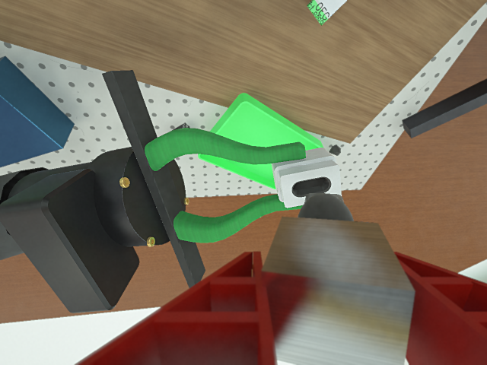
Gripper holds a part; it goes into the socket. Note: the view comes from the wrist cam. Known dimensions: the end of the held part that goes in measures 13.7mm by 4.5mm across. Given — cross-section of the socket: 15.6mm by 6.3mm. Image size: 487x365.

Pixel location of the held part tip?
[323, 198]

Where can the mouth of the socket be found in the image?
[311, 187]

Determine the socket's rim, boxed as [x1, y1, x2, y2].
[293, 178, 329, 195]

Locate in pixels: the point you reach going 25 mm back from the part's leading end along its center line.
[324, 225]

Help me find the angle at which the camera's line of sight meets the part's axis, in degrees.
18

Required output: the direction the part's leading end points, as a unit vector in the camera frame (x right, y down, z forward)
[0.28, -0.25, 0.93]

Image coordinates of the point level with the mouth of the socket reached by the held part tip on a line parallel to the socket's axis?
[315, 186]

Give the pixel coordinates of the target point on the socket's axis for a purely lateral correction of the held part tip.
[319, 200]

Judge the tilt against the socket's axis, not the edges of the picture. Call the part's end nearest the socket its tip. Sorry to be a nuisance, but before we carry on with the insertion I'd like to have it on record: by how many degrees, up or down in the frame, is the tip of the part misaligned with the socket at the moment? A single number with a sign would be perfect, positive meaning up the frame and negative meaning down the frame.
-7°

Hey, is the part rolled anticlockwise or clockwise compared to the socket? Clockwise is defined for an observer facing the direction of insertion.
Clockwise

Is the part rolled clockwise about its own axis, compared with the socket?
Yes

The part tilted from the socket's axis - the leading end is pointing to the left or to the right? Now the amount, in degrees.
17 degrees right

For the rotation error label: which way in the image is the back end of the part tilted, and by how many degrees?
Left, 17°
